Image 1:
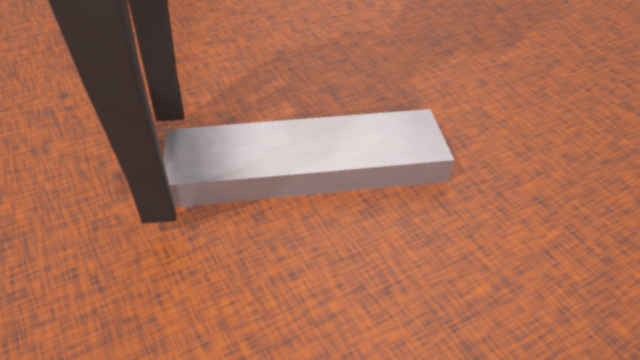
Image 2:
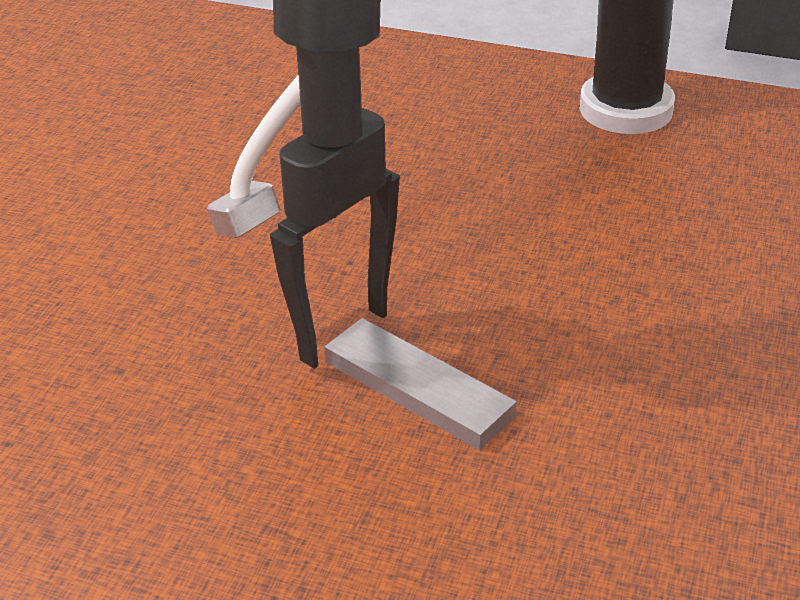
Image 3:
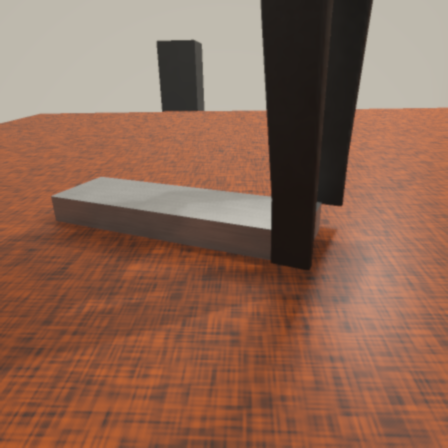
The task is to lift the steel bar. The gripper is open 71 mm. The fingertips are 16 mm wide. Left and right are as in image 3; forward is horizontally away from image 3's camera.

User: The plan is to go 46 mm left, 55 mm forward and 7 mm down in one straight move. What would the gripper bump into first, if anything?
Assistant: The steel bar
